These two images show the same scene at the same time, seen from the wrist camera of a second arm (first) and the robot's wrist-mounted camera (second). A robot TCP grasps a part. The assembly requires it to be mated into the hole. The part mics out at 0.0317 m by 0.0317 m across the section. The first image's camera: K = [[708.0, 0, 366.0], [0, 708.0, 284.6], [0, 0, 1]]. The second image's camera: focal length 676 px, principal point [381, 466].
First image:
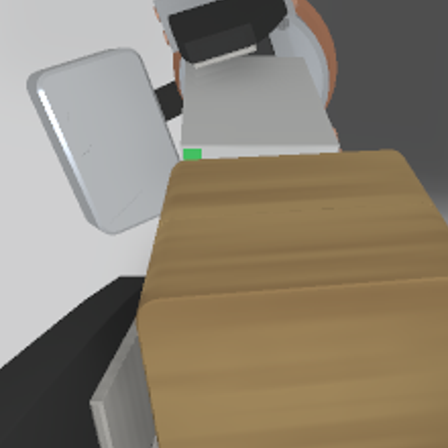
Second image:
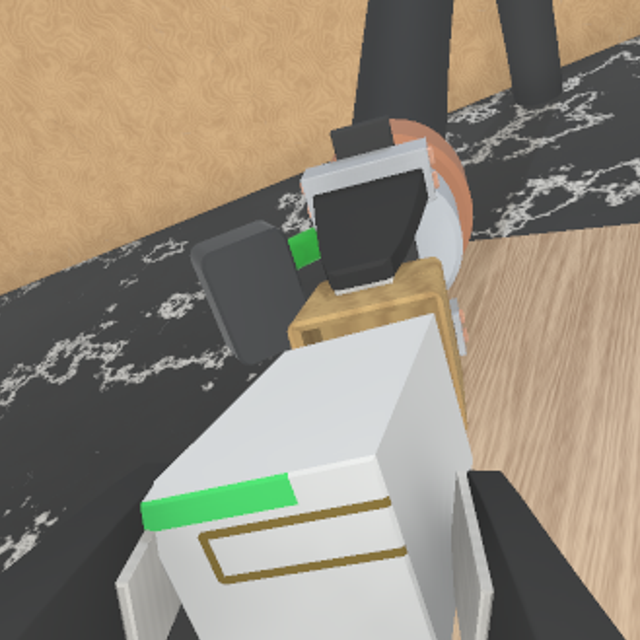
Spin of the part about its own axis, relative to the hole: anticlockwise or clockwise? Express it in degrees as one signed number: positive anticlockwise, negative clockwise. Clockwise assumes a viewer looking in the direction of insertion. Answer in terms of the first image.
4
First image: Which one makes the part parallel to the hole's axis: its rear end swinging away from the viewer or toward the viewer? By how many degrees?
Away, 5°
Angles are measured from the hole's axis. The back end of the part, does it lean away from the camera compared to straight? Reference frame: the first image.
No
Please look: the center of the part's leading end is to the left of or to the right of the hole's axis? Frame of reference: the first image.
Left
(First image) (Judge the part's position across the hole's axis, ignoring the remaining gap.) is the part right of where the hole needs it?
no
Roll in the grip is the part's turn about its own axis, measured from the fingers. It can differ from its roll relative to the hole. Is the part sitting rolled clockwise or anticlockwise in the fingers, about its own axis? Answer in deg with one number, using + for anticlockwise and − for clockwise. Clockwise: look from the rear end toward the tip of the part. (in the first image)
18
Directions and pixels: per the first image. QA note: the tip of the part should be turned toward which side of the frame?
Left
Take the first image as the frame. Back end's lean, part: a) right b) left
b
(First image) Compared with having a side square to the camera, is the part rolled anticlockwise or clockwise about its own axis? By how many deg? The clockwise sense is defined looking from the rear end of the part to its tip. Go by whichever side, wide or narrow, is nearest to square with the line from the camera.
Anticlockwise, 7°
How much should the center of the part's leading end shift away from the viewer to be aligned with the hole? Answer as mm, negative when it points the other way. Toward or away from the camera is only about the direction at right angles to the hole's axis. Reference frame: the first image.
-3.4
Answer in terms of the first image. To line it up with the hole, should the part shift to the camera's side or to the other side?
the camera's side
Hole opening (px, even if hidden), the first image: [295, 260]
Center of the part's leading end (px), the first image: [262, 216]
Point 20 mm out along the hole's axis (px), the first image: [288, 215]
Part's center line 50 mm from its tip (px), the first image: [249, 129]
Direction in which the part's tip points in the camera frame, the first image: [0.19, 0.55, -0.81]
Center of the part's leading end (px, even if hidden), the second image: [380, 404]
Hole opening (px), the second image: [379, 382]
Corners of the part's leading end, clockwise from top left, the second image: [288, 352], [432, 315], [470, 455], [335, 482]
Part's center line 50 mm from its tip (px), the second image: [320, 532]
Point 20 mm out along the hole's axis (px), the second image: [372, 413]
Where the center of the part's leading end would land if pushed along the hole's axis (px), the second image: [389, 360]
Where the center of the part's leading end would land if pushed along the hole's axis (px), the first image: [267, 280]
